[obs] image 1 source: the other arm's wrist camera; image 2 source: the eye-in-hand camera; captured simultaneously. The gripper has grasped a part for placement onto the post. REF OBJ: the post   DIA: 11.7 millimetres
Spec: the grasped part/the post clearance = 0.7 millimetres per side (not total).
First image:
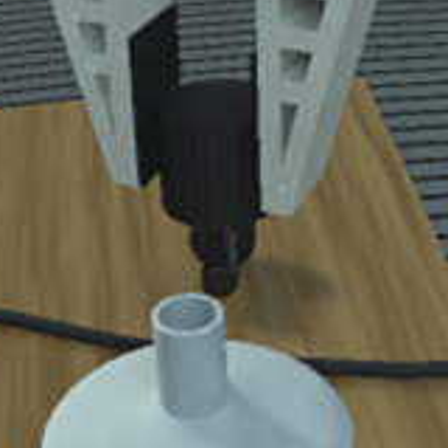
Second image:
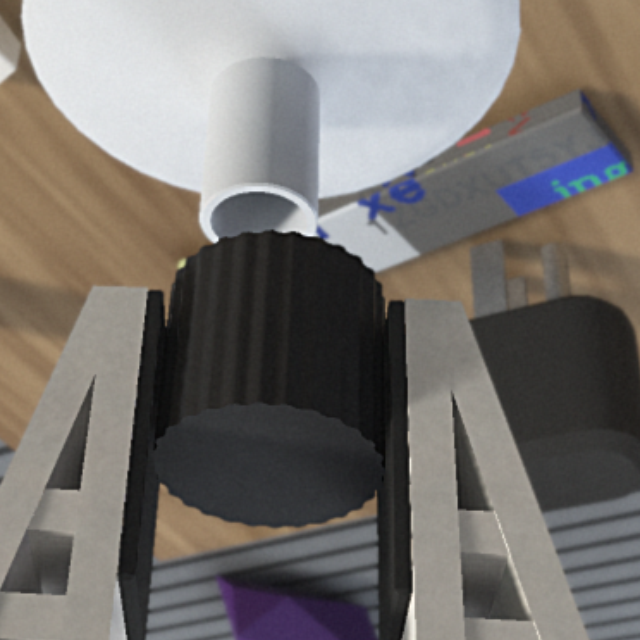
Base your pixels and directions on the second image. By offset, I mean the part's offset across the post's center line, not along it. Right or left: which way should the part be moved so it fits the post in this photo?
left
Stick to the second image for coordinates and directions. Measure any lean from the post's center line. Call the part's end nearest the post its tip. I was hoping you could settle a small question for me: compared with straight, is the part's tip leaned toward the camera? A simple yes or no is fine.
No
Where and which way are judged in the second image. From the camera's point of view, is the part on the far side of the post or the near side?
The near side
